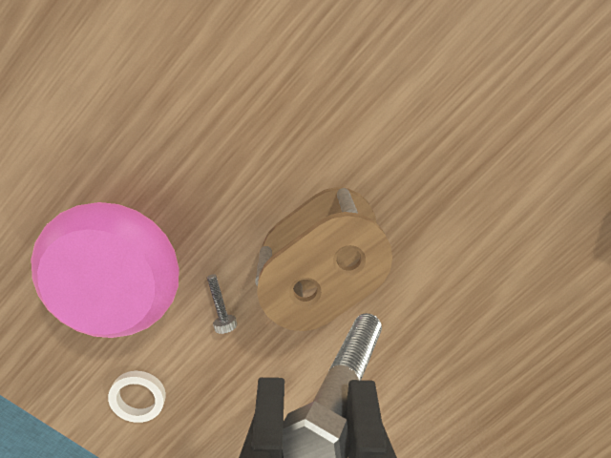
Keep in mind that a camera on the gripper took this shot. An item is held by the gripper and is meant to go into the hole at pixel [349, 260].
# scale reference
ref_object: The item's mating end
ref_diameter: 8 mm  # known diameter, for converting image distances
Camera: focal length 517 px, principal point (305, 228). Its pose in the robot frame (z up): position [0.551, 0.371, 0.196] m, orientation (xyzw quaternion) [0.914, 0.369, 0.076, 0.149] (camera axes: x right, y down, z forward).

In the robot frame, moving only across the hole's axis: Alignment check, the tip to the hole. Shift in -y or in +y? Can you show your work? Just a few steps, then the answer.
Move right ≈ -0.2 mm, along [0.49, 0.87, 0.00]
Move away from the camera ≈ -7.5 mm, along [0.87, -0.49, 0.00]
y: -0.2 × 0.87 + -7.5 × -0.49 = 3.5 mm
Answer: +y
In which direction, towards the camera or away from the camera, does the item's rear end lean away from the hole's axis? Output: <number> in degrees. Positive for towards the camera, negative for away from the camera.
7
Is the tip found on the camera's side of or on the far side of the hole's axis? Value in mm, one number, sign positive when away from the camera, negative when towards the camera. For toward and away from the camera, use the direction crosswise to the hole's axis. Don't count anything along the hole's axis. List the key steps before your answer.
Tip at (368, 325), hole at (349, 260)
Gap along the axis ≈ 30.1 mm
Pushed straight in, it lands at (355, 280)
Its miss has a component of 20.5 px away from the camera
Scale that way ≈ 2.72 px/mm
Offset = 20.5 / 2.72 = 7.5 mm
Answer: 7.5
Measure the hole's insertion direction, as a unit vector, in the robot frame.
[0.00, 0.00, -1.00]
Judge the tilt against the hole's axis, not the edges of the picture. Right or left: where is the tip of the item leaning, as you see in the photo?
right
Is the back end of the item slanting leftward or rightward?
It slants leftward.
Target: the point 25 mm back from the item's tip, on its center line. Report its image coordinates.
(345, 373)
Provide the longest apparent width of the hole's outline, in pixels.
25
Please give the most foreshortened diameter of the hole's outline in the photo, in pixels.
23
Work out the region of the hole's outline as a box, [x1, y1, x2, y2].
[336, 249, 361, 272]
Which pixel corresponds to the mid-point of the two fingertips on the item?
(315, 399)
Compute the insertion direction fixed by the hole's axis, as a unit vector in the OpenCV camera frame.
[-0.03, -0.33, 0.94]
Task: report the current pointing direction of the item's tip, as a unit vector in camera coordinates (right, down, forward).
[0.33, -0.30, 0.90]
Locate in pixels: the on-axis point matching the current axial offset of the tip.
(361, 302)
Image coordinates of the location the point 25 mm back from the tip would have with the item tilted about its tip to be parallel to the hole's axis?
(383, 378)
